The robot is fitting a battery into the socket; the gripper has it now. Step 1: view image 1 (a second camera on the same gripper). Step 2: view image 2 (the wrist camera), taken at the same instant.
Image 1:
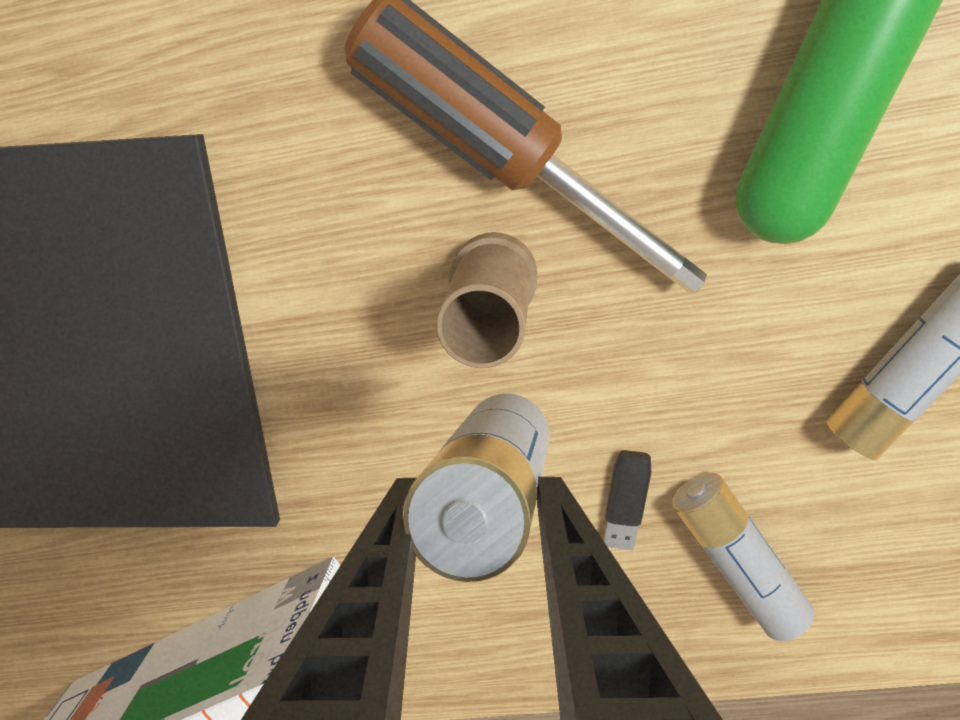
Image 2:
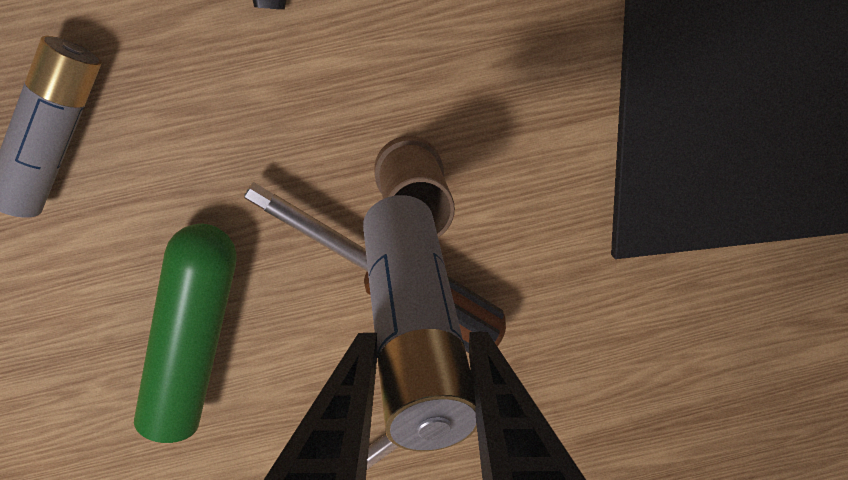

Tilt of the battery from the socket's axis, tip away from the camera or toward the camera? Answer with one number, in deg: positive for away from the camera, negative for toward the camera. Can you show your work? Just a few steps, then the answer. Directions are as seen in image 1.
If it were straight, the battery would be seen about 29° from end-on
It's seen about 13° from end-on
Its tail end leans 29 - 13 = 16° toward the camera, so its tip points away from the camera
Final answer: 16
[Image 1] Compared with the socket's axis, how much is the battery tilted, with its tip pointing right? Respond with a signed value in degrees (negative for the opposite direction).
5
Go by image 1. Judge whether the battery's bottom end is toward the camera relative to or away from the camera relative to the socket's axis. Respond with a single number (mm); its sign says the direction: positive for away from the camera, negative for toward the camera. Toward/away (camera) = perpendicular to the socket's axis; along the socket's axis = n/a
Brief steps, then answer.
Image 1: tip at (507, 434), socket at (480, 327)
Image 2: tip at (398, 222), socket at (419, 211)
Let g be the gap along the axis, d the offset away from image 1's camera, and s the offset to the right in image 1
s ≈ 12.5 mm
In image 1 it looks 24.0 mm out along the axis: 0.37 g + 0.93 d - 0.07 s = 24.0
In image 2 it looks 1.6 mm out along the axis: 0.37 g - 0.85 d - 0.38 s = 1.6
Solving: g = 41.1 mm, d = 10.4 mm
Final answer: 10.4
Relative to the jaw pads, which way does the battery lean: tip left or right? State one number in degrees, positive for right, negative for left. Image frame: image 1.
8
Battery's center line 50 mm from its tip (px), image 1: (481, 488)
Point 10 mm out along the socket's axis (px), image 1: (477, 340)
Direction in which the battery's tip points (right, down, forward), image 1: [0.13, -0.11, 0.99]
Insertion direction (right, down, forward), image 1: [0.09, -0.39, 0.91]
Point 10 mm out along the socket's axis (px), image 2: (422, 221)
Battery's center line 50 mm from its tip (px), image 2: (421, 353)
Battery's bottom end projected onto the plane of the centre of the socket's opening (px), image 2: (390, 180)
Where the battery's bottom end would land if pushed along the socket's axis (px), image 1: (516, 368)
